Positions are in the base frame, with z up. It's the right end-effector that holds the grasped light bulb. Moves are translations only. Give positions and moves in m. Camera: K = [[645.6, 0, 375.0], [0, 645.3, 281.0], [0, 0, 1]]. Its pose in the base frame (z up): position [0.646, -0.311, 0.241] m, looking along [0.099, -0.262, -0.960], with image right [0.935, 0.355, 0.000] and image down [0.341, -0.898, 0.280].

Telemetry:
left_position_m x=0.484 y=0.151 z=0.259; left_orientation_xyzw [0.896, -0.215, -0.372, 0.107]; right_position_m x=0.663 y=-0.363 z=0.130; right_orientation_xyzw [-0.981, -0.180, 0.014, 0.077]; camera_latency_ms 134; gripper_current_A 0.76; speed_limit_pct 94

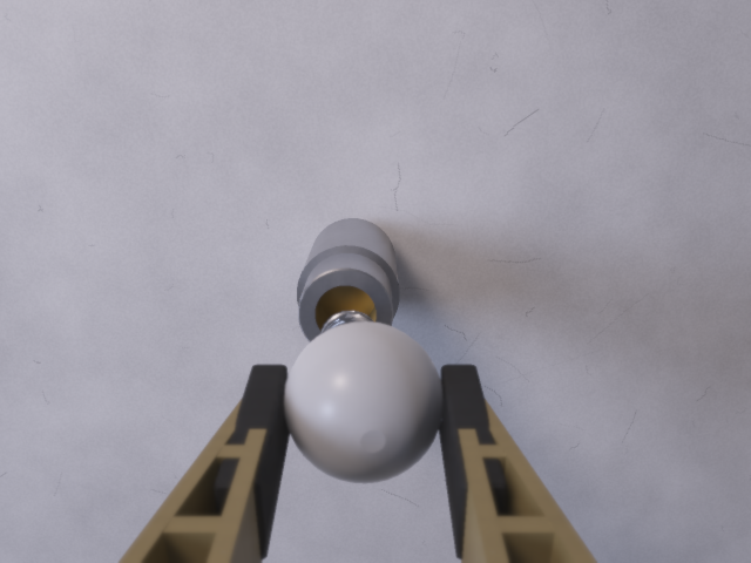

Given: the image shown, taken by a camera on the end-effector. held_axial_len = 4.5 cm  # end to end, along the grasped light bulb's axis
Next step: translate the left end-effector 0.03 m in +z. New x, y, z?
x=0.484 y=0.151 z=0.289
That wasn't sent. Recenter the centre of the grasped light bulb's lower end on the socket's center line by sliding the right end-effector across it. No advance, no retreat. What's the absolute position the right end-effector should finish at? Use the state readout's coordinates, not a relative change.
x=0.661 y=-0.361 z=0.130
